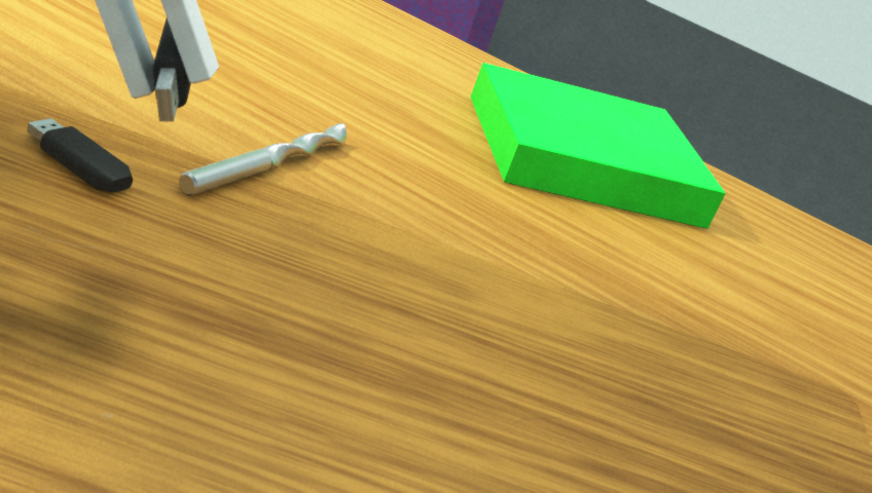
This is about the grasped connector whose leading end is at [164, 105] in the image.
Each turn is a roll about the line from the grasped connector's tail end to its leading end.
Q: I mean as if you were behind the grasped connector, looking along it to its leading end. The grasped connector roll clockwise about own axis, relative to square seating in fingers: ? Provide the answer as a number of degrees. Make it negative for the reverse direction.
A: -18

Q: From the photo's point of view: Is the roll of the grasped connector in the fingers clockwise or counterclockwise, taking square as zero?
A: clockwise

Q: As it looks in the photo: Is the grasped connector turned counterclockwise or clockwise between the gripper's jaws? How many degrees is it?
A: 18° clockwise

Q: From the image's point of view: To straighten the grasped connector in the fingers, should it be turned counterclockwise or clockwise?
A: counterclockwise
